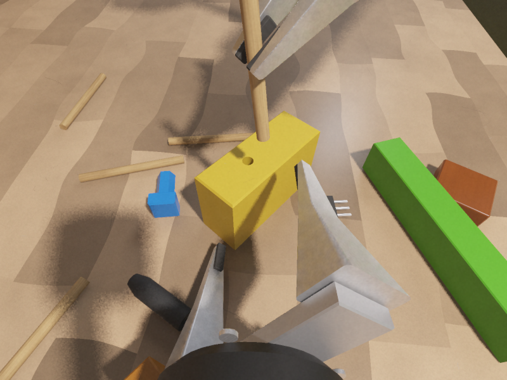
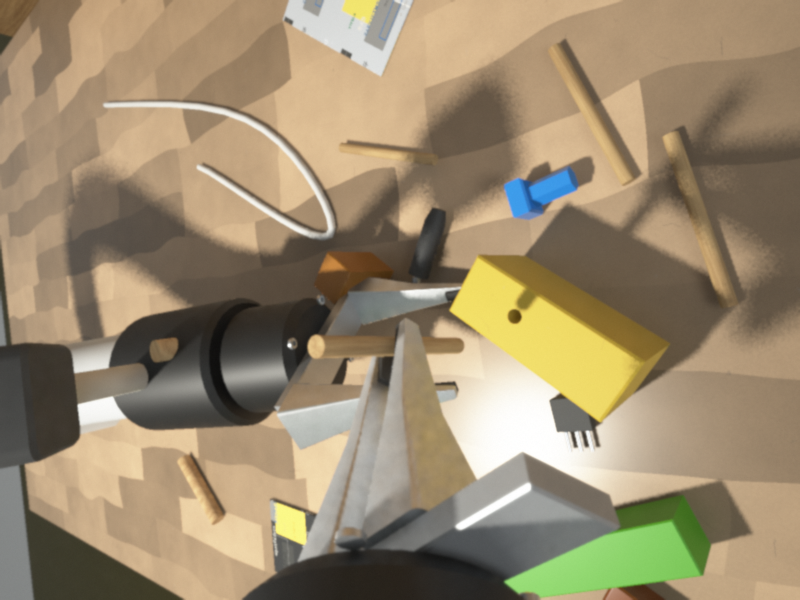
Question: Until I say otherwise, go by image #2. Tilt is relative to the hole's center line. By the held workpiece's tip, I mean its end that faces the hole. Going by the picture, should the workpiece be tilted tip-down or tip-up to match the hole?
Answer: tip-up
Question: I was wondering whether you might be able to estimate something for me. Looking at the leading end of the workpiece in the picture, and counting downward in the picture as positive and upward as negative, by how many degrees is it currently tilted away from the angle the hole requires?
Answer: +7°
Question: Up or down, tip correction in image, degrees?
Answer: Up 7°
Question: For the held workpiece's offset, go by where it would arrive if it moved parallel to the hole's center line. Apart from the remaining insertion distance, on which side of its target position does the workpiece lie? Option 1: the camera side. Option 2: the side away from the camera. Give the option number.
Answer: 2
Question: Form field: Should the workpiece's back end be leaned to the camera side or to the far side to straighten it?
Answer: The back end should be leaned 3° to the far side.
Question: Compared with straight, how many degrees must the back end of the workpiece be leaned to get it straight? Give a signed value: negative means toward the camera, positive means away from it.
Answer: +3°
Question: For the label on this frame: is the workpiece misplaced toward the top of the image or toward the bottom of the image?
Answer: Bottom
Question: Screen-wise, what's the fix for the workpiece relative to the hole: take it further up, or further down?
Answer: Take it further up on the screen.
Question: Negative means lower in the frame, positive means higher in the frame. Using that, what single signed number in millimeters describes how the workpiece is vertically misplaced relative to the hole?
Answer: -5.7 mm
